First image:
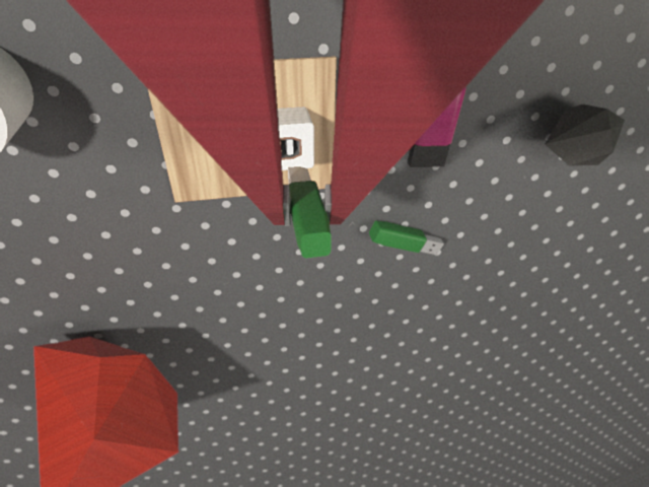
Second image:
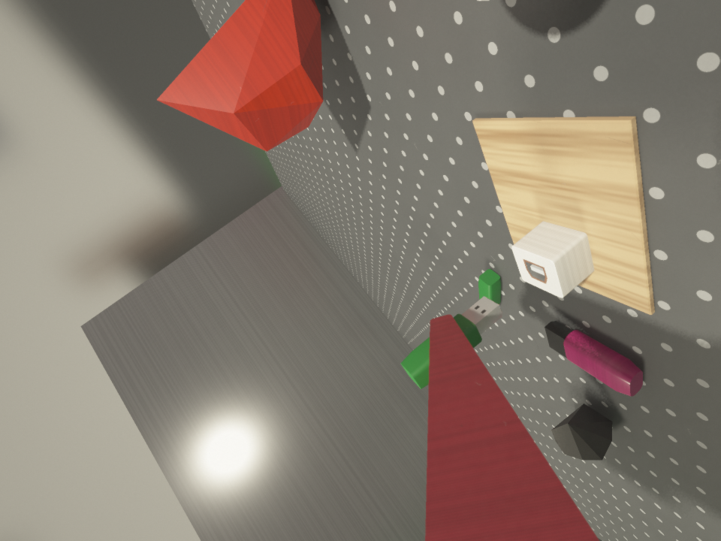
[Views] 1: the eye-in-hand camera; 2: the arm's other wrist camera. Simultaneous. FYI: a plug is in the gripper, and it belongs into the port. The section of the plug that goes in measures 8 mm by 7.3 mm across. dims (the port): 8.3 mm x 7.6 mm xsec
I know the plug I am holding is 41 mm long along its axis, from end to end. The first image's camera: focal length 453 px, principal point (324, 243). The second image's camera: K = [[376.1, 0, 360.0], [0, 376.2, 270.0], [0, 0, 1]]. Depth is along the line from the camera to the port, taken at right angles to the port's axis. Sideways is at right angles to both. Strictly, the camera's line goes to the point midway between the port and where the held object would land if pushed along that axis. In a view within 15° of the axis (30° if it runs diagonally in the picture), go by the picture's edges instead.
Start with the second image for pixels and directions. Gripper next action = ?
It's lined up and straight, so guide it straight in.
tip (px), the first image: (297, 175)
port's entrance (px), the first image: (290, 148)
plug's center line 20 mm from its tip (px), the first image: (305, 206)
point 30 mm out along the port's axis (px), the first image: (300, 187)
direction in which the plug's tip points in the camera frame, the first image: [-0.18, -0.62, 0.76]
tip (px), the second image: (494, 306)
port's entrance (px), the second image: (536, 271)
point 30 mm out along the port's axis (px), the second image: (477, 320)
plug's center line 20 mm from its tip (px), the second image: (454, 340)
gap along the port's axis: 21.7 mm
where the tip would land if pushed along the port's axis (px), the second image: (536, 272)
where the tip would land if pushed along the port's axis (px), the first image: (290, 148)
